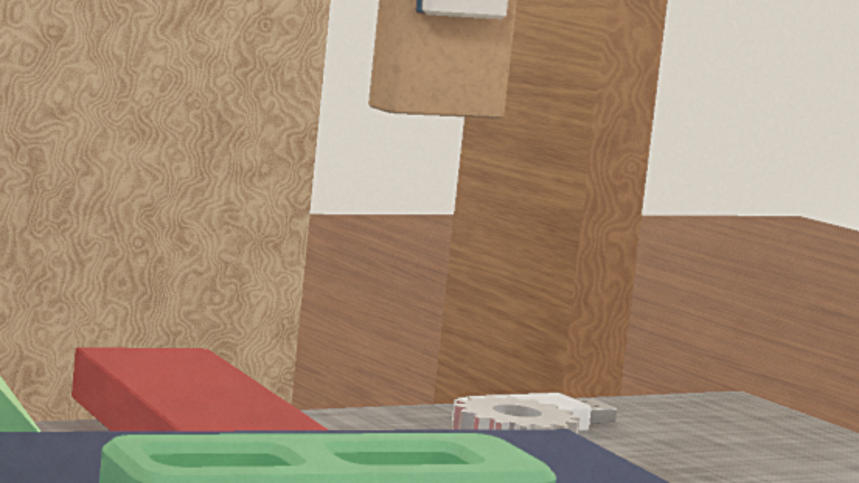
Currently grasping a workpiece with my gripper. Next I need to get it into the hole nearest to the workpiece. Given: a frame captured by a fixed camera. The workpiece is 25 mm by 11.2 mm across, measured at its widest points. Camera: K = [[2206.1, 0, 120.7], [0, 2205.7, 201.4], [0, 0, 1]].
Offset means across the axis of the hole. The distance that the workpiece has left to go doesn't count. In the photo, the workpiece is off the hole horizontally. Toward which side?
The left side
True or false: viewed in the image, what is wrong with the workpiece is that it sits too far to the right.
False
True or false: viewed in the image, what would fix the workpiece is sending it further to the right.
True
